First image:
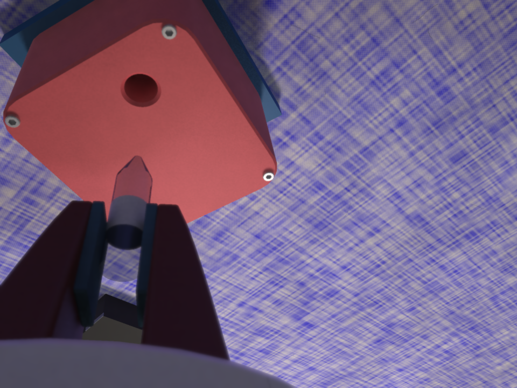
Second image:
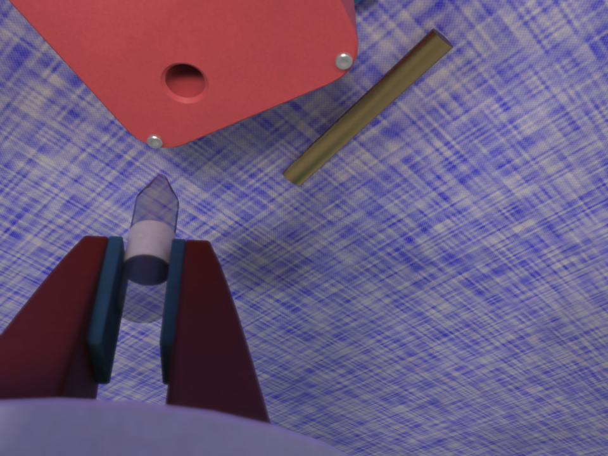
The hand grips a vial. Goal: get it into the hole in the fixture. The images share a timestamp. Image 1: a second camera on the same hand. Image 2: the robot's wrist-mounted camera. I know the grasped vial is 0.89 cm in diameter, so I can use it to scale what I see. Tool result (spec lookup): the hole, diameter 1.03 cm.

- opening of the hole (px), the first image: (141, 90)
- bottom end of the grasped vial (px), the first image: (137, 158)
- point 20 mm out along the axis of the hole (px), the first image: (138, 127)
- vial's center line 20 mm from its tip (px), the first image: (128, 215)
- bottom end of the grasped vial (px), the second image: (161, 178)
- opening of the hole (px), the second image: (184, 83)
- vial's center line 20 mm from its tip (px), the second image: (151, 244)
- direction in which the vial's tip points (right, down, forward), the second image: [-0.07, -0.71, 0.70]
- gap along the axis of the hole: 34.8 mm
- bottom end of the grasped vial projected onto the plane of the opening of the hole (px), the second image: (183, 85)
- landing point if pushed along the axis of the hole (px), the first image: (141, 88)
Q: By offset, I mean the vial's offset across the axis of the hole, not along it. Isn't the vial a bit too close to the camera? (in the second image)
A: No
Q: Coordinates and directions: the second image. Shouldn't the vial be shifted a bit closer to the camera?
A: Yes
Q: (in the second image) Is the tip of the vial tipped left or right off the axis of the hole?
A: left
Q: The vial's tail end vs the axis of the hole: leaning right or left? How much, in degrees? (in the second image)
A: 3° right
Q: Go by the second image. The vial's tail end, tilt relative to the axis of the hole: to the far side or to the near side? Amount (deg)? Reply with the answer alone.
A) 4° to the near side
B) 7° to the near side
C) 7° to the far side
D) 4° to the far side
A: A
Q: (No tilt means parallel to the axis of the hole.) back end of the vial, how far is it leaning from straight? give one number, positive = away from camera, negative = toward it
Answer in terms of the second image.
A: -4°
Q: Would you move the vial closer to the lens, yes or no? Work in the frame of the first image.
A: No
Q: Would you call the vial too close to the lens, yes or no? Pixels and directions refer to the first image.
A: Yes
